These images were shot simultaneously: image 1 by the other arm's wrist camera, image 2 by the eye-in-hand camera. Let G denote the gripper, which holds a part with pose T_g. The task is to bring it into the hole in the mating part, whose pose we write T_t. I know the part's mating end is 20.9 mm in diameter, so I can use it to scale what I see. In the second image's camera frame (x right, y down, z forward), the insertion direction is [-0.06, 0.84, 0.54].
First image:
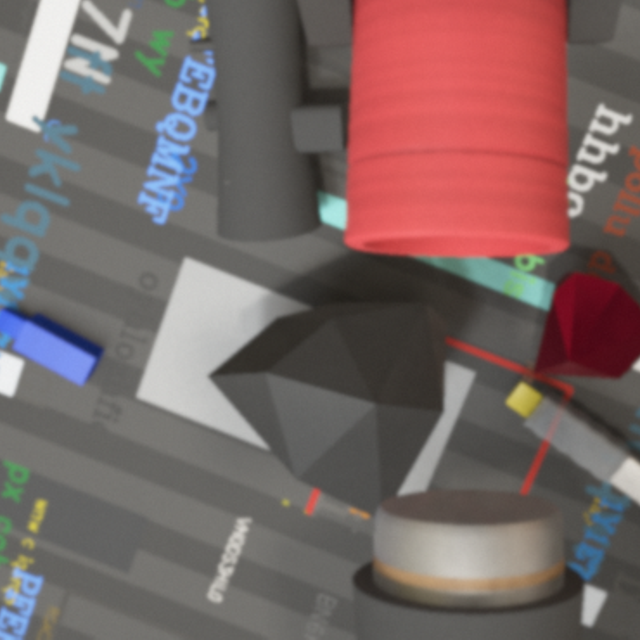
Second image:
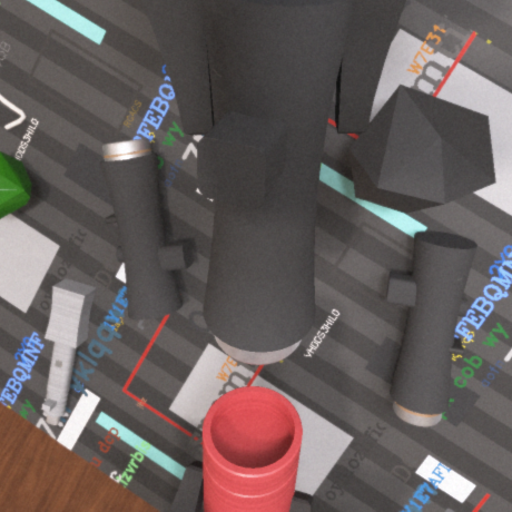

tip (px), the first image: (468, 505)
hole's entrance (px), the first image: (456, 247)
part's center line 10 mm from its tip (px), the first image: (468, 603)
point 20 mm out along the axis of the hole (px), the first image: (453, 433)
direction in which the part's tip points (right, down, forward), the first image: [0.01, -0.98, 0.22]
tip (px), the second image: (258, 330)
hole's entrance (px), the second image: (252, 427)
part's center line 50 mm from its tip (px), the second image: (269, 143)
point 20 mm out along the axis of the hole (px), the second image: (256, 376)
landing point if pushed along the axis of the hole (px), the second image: (253, 405)
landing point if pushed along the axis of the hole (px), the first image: (471, 252)
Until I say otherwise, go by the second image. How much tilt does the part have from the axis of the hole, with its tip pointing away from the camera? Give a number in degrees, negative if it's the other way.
-1.0
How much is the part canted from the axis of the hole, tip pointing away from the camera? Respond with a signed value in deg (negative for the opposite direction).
-1.0
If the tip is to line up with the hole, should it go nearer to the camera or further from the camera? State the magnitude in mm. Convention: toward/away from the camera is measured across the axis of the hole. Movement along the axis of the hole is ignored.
nearer, 6.3 mm
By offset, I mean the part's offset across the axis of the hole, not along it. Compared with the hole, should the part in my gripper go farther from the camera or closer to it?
It should go closer to the camera.
